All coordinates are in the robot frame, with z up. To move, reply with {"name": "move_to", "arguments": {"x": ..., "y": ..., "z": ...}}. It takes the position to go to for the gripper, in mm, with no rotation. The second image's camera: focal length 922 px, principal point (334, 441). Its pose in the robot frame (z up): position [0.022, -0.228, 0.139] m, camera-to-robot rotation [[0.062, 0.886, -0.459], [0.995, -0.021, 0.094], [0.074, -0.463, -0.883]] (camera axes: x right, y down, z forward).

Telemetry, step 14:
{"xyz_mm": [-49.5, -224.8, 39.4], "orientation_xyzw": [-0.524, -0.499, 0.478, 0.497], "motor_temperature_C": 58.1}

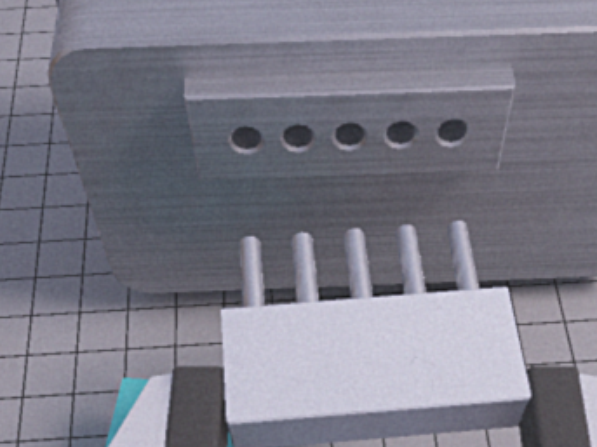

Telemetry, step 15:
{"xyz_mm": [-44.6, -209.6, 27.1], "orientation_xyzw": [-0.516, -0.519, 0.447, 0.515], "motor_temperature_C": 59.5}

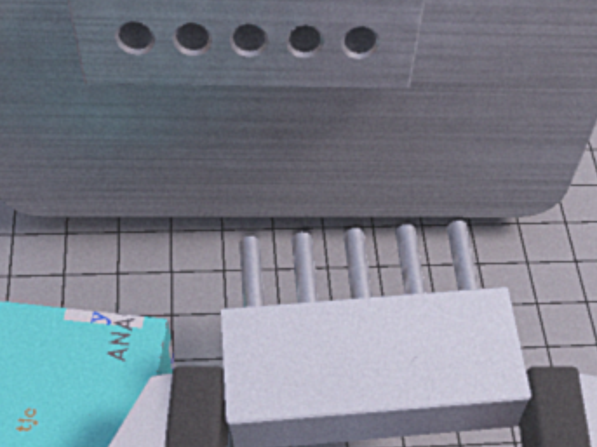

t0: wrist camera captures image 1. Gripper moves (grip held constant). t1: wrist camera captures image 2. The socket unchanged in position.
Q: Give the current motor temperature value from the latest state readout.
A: 59.5 C
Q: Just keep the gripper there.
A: {"name": "move_to", "arguments": {"x": -44.6, "y": -209.6, "z": 27.1}}
